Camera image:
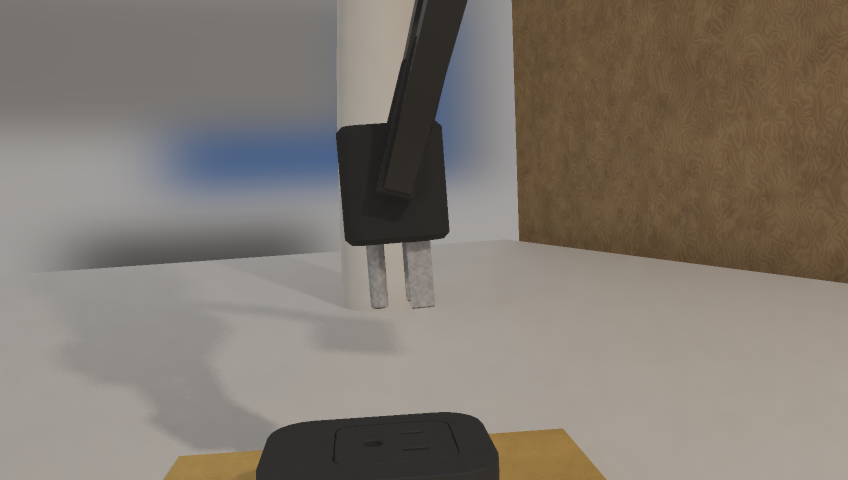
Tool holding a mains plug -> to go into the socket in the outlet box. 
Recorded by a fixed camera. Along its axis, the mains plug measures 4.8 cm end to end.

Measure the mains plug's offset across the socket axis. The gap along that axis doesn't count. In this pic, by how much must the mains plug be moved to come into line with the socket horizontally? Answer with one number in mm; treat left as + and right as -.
+3.6 mm
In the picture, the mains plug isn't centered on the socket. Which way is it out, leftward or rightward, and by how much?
Rightward, 3.6 mm
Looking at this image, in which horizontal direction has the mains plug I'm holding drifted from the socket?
To the right.
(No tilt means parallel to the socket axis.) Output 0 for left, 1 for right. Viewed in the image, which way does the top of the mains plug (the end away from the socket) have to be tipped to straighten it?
1
